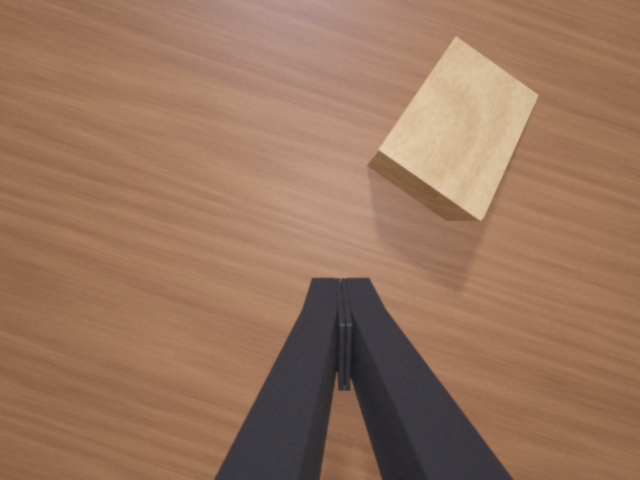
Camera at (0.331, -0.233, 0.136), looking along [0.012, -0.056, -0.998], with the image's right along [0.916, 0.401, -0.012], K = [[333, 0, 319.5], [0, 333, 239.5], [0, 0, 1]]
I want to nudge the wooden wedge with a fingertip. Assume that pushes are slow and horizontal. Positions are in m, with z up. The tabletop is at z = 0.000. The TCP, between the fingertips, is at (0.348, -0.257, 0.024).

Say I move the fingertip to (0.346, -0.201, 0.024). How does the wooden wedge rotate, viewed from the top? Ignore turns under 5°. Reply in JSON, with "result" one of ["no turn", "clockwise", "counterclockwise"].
{"result": "clockwise"}
